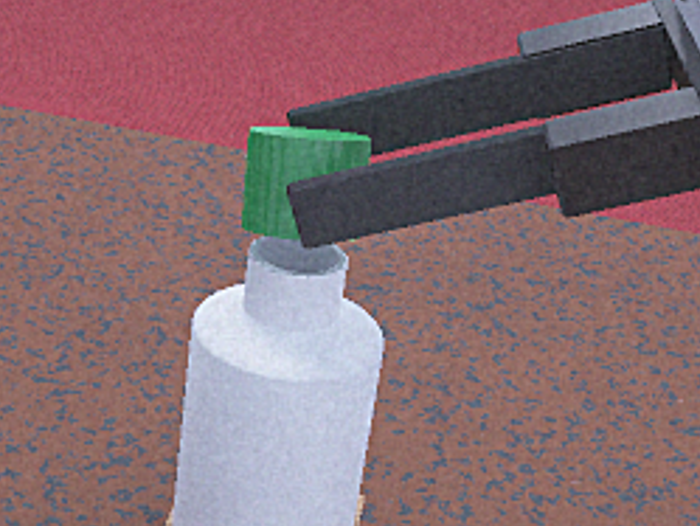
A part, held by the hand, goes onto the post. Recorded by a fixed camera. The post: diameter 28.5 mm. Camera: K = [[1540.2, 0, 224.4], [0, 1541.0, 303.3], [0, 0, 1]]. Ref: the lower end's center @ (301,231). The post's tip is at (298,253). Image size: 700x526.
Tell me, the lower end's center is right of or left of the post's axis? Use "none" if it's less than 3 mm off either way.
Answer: none

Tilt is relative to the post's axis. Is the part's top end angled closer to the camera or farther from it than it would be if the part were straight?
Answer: It's angled farther from the camera.

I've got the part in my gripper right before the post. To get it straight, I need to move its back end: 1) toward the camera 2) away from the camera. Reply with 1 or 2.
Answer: 1

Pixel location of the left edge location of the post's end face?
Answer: (251,247)

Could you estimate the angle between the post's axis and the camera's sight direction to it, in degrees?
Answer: 63

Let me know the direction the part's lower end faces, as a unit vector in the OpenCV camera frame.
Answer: [-0.07, 0.98, 0.20]

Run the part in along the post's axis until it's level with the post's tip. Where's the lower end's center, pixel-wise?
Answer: (298,253)
